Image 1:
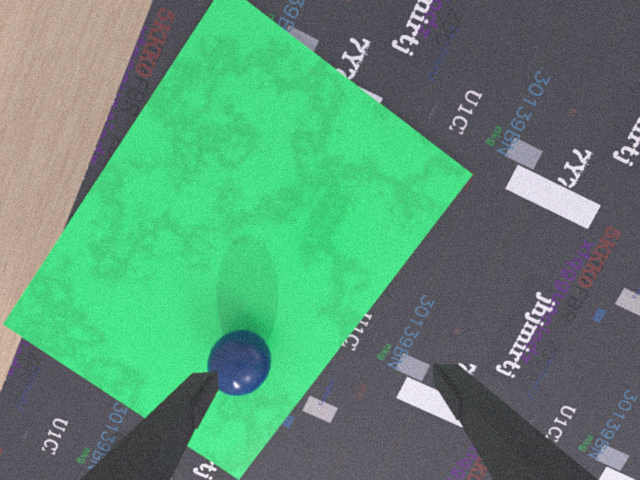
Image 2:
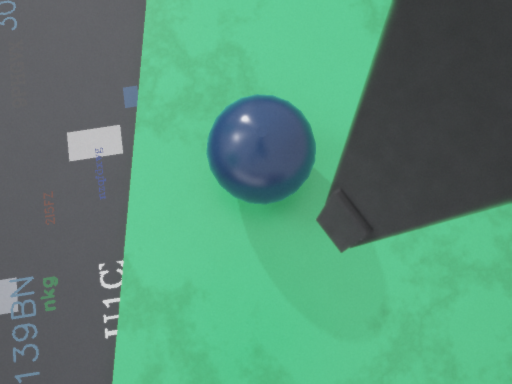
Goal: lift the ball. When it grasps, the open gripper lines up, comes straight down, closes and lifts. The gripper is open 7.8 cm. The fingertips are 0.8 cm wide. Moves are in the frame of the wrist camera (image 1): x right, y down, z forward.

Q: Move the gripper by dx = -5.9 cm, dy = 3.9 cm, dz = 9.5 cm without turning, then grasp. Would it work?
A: No.
